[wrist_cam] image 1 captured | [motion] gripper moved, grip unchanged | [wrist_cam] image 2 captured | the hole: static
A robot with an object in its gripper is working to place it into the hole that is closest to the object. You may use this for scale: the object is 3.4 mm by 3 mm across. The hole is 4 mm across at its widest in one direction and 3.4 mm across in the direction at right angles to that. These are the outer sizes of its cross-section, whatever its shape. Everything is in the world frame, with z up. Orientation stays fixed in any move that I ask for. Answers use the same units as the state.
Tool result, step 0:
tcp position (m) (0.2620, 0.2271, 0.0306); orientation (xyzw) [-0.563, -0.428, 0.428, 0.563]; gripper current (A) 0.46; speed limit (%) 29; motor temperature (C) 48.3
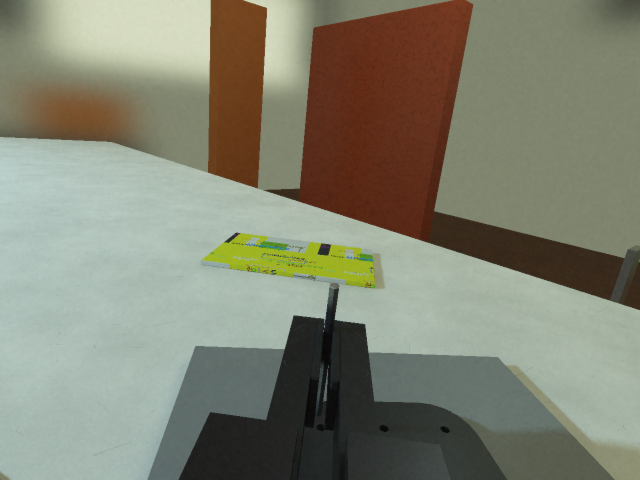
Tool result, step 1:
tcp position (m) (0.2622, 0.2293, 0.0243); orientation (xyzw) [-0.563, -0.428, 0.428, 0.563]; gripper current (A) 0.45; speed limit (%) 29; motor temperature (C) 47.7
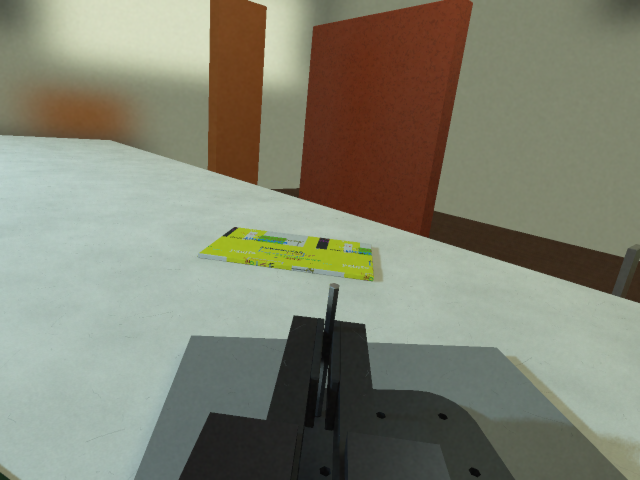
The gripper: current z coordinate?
0.0243 m
